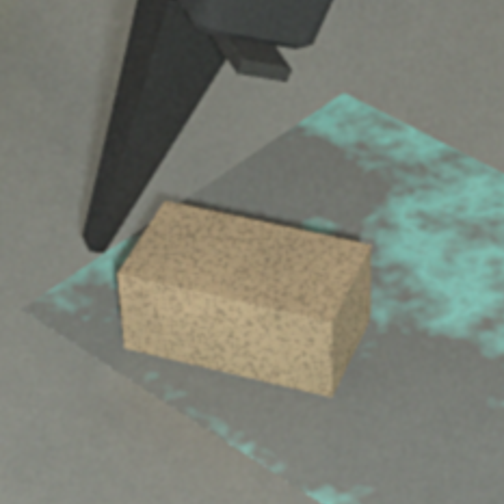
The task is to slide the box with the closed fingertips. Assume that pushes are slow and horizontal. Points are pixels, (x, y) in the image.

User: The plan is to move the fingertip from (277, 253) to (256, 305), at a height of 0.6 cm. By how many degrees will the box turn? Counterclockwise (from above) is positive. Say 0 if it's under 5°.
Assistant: 0
